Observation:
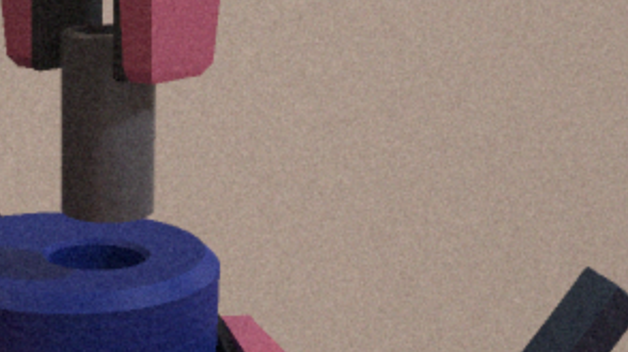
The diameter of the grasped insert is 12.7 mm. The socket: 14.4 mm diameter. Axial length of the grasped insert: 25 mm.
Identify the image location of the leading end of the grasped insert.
[107, 209]
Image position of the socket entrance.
[96, 253]
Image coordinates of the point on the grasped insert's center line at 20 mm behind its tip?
[108, 66]
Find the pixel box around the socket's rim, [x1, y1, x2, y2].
[47, 239, 145, 268]
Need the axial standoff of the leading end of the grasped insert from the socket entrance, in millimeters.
9.8 mm
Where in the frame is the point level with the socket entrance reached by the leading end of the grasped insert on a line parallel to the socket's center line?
[106, 276]
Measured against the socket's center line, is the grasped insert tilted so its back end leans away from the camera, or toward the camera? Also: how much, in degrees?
Toward, 1.4 degrees
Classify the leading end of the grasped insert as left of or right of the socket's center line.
Right
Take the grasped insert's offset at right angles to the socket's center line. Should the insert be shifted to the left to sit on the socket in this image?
Yes
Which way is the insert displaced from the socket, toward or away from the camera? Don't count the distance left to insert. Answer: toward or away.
toward
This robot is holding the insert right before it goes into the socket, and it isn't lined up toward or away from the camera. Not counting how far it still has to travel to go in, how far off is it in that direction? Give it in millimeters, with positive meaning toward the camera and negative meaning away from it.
+10.9 mm
